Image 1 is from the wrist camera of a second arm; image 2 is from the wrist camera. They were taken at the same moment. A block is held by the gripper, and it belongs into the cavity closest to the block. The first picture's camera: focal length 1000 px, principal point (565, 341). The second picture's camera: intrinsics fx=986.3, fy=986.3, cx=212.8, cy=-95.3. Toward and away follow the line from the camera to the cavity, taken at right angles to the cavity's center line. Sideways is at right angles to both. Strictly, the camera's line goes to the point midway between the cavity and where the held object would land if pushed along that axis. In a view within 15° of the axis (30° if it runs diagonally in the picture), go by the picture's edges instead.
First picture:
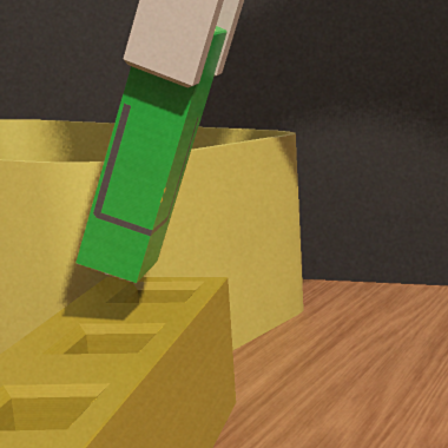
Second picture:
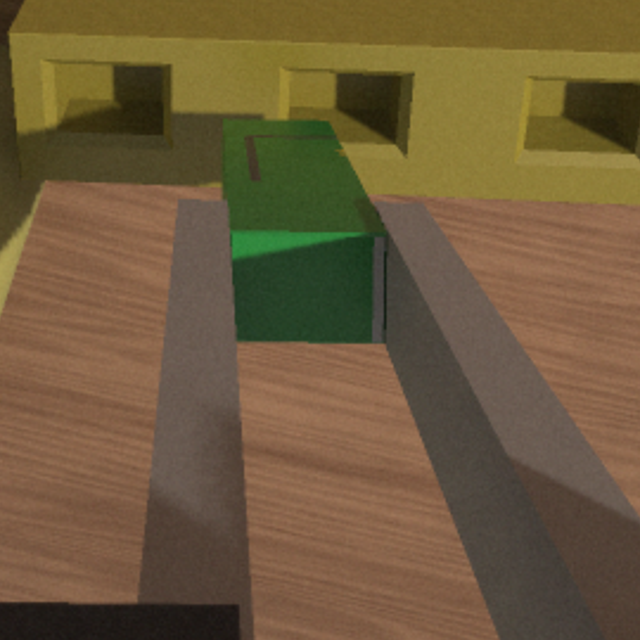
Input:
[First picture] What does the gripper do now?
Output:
Tilt the block's back end 19 degrees to the left and 10 degrees away from the viewer, pivoting on its tip. Move the block 4 mm to the left and 13 mm toward the viewer. Then push it straight in.
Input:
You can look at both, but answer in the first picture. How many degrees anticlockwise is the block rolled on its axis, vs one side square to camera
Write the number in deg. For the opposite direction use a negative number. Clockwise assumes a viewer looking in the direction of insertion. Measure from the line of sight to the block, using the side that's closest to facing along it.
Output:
-11
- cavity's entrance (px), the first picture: (107, 337)
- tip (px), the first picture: (117, 263)
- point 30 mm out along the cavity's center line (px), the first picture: (93, 206)
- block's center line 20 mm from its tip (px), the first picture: (140, 185)
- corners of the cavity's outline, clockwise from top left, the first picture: (54, 351), (85, 325), (155, 325), (130, 350)
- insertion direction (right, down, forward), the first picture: [-0.03, 0.96, 0.27]
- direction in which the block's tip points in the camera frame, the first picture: [-0.38, 0.89, 0.26]
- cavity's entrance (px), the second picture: (344, 114)
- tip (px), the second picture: (274, 156)
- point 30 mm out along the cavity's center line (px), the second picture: (355, 216)
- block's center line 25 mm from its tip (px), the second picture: (285, 199)
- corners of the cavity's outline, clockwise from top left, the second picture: (290, 76), (403, 80), (397, 150), (287, 146)
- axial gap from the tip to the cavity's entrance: 14 mm
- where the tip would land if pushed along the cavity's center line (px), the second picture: (274, 111)
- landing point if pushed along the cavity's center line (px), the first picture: (123, 322)
